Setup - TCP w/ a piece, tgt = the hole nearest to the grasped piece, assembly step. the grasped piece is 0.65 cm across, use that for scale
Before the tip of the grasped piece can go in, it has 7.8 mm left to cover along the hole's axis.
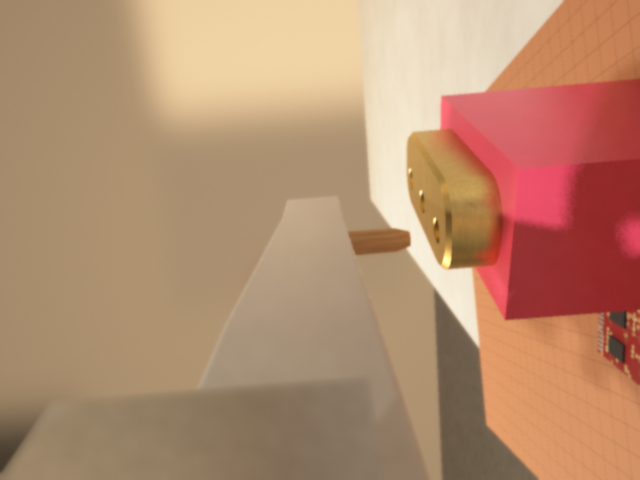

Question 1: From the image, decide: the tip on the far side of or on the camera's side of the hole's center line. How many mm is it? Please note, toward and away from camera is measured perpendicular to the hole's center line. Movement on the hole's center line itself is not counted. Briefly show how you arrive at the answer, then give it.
Tip at (409, 238), hole at (436, 231)
Gap along the axis ≈ 7.8 mm
Pushed straight in, it lands at (439, 236)
Its miss has a component of 2.6 px towards the camera
Scale that way ≈ 0.75 px/mm
Offset = 2.6 / 0.75 = 3.5 mm
Answer: camera's side, 3.5 mm
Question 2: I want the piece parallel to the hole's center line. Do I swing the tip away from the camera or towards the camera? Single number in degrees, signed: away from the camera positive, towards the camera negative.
0
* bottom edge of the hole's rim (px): (437, 244)
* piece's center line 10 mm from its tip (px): (371, 241)
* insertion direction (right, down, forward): [1.00, -0.08, -0.02]
